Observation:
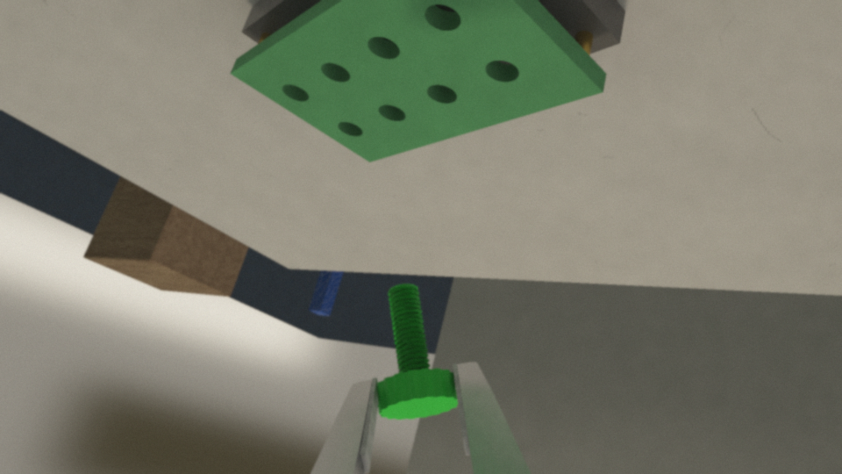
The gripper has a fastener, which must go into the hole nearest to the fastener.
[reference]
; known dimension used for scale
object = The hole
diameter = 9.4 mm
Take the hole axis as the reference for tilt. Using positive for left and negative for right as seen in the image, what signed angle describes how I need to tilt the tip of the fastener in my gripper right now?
-21°

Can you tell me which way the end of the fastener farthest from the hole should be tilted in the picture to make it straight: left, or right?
Left

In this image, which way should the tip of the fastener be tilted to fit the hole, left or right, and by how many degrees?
Right, 21 degrees

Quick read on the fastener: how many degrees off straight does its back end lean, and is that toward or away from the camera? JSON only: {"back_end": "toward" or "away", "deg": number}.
{"back_end": "toward", "deg": 12}

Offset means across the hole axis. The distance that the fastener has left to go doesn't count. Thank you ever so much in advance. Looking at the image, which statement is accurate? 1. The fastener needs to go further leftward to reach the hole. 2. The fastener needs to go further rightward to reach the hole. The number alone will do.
1

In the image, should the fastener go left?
Yes

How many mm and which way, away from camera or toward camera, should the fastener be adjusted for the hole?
6 mm away from the camera.

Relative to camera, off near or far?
Near

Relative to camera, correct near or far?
Far
